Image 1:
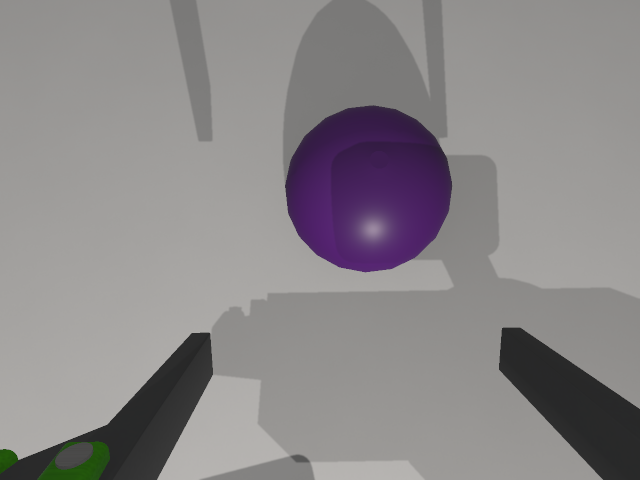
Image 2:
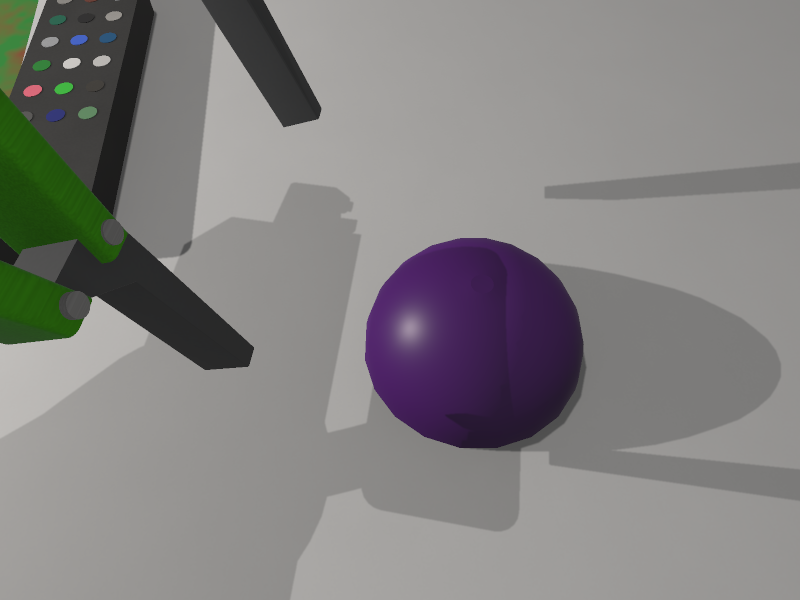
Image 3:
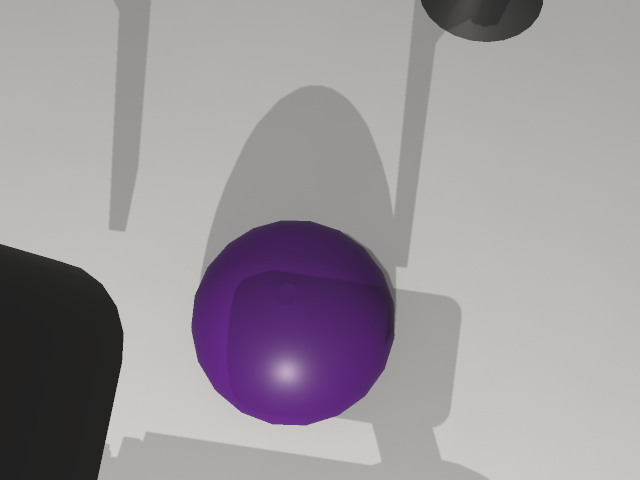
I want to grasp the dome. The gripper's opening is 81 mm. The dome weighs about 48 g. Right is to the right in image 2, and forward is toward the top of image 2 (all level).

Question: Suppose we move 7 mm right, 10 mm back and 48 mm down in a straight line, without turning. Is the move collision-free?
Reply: No.
